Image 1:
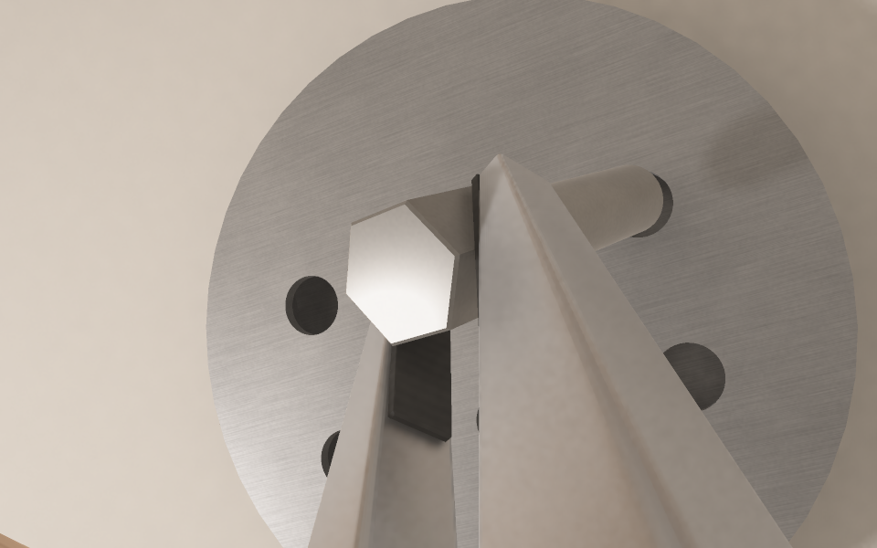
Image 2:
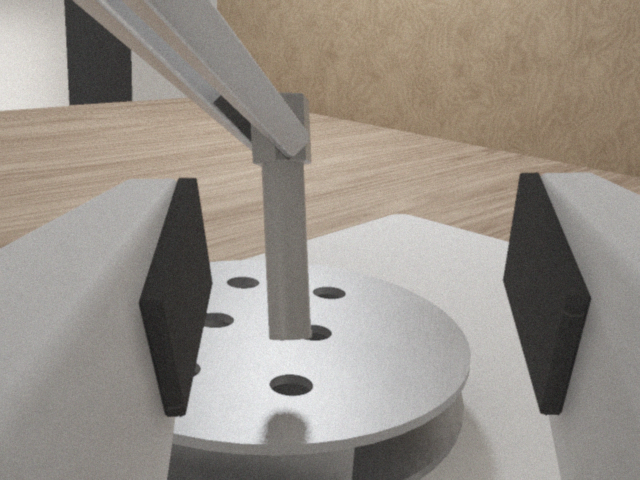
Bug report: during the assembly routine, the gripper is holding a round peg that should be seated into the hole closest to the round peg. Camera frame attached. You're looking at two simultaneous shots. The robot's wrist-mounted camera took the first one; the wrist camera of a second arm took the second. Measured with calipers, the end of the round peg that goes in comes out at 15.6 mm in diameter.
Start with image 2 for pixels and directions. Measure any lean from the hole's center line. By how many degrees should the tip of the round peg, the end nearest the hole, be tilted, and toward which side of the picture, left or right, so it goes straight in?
6° to the left

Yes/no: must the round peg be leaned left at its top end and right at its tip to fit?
no

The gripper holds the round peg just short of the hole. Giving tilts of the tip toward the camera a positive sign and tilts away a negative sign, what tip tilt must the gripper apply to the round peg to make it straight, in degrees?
-19°

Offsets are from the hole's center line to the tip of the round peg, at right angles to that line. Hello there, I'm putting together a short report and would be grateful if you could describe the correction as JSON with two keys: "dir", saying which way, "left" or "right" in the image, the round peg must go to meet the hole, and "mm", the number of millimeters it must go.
{"dir": "right", "mm": 1.4}

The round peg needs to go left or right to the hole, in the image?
Right

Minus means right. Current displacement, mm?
1.4 mm
